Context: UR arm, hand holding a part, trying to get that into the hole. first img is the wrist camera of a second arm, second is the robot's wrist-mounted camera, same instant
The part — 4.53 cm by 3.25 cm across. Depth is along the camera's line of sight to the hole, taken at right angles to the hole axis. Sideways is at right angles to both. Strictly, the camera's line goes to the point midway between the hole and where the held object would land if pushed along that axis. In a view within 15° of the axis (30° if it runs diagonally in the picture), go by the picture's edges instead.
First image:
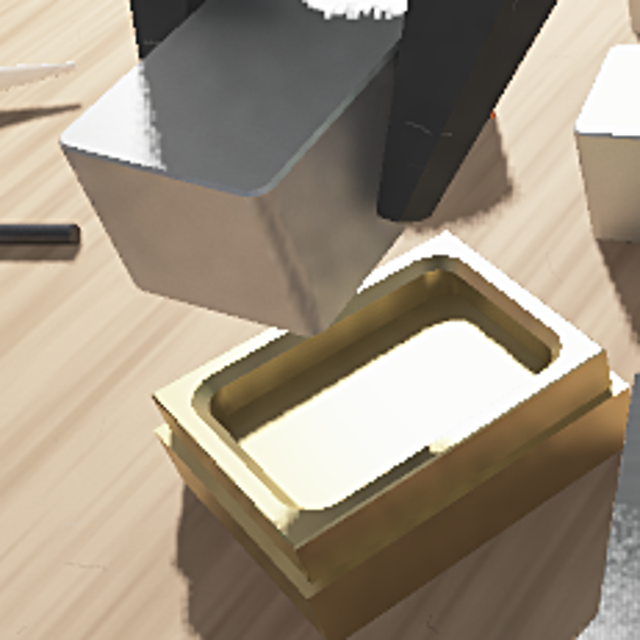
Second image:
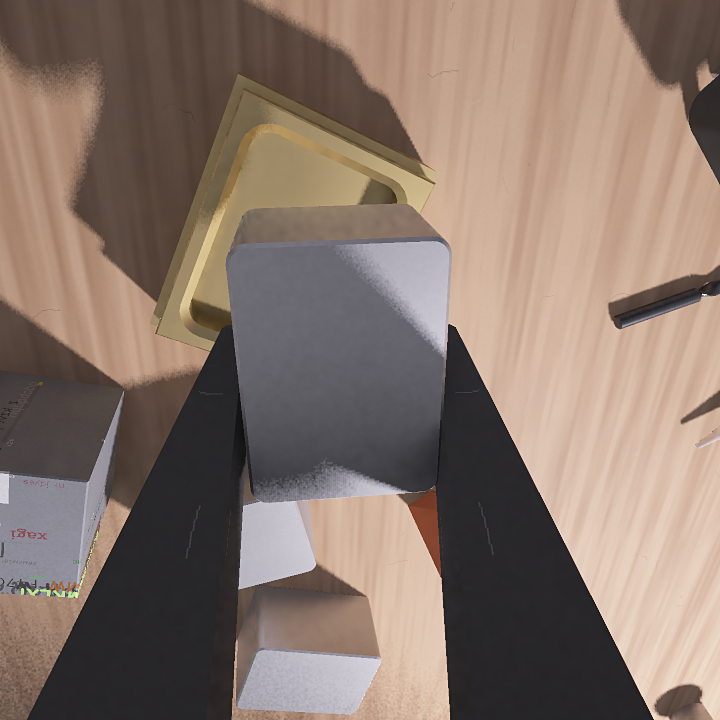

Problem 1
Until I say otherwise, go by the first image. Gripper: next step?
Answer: Swing the part's rear end 4 degrees away from the camera, pivoting on its leading end. Twist it 26 degrees clockwise, as seen from its rear end. Move the part 1.9 mm right and 7.0 mm towards the camera. Then push it straight in.
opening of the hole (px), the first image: [379, 371]
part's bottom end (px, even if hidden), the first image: [307, 216]
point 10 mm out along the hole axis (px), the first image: [362, 326]
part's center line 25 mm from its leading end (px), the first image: [255, 78]
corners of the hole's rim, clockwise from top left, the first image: [193, 393], [439, 254], [562, 349], [306, 510]
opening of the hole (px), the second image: [292, 260]
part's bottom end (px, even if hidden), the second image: [333, 321]
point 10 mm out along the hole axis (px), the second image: [294, 275]
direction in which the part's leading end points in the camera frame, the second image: [-0.09, -0.42, 0.90]
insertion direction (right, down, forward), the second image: [-0.15, -0.46, 0.88]
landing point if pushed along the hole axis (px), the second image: [319, 273]
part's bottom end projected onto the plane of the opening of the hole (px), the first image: [358, 349]
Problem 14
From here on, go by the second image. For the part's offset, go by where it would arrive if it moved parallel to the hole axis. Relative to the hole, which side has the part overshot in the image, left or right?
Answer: Right
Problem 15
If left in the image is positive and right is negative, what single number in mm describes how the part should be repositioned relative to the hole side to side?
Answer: +5.6 mm
